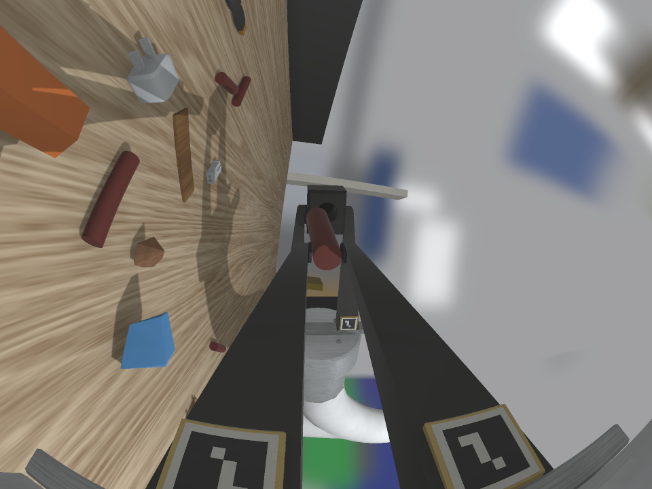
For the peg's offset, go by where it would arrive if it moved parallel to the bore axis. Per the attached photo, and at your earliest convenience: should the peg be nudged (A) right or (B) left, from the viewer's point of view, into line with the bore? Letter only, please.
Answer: A
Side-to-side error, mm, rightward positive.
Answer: -8 mm
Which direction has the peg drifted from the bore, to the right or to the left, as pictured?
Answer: It has drifted to the left.
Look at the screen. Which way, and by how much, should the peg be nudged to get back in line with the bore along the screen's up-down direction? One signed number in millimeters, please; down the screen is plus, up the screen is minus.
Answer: +3 mm
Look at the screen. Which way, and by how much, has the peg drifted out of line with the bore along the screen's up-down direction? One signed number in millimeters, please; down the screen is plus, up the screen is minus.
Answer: -3 mm
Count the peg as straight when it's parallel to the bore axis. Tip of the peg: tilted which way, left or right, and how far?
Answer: 3° to the left
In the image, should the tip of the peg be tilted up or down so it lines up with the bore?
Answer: down
